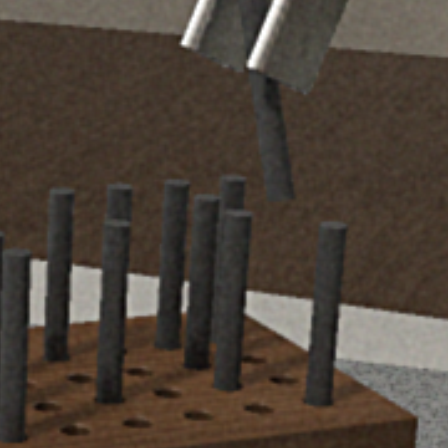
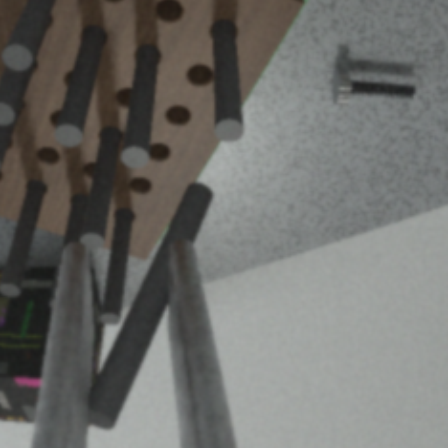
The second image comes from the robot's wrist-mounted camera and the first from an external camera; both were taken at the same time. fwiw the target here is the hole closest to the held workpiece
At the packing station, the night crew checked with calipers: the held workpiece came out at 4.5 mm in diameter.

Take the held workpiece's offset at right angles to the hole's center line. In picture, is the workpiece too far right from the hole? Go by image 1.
Yes
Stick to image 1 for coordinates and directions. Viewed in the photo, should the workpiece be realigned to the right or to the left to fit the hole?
Left
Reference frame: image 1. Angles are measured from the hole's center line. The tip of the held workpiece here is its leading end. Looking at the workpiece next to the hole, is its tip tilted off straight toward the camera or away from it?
Its tip is tilted off toward the camera.
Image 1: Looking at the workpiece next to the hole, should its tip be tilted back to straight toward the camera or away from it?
Its tip should be tilted back away from the camera.
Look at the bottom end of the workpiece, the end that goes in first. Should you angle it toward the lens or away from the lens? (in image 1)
away
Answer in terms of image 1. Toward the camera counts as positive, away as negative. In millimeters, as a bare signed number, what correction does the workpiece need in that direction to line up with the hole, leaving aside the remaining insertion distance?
1
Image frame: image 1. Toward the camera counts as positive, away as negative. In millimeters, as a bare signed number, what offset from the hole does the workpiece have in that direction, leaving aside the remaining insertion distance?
-1
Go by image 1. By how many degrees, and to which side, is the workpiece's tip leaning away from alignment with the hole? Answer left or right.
12 degrees, right
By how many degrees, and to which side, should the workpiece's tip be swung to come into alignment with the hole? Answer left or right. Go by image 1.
12 degrees, left
